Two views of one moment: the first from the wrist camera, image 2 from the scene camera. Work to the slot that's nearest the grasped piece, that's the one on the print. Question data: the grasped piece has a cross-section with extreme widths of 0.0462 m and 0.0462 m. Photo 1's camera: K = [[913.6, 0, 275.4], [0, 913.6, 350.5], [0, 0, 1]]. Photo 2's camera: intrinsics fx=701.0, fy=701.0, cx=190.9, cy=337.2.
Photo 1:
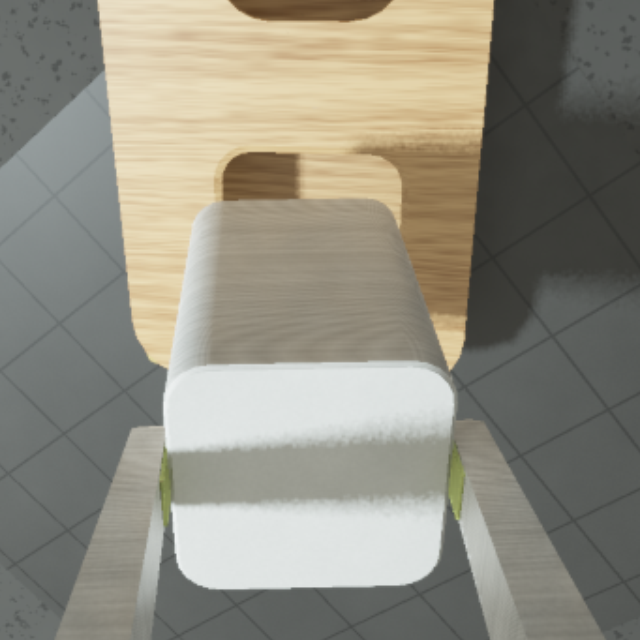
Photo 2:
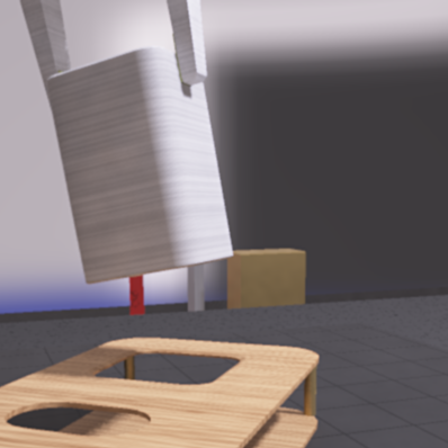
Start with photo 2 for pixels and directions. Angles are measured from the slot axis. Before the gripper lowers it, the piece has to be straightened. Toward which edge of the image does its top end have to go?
Right
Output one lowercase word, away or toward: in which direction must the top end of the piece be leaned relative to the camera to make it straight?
toward
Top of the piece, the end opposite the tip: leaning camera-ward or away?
Away
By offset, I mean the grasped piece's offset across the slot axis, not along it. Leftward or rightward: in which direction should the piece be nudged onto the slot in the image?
Rightward
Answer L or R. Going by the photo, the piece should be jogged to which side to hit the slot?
R
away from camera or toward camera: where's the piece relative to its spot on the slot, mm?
toward camera, 1.2 mm
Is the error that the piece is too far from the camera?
No
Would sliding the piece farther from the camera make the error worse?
No
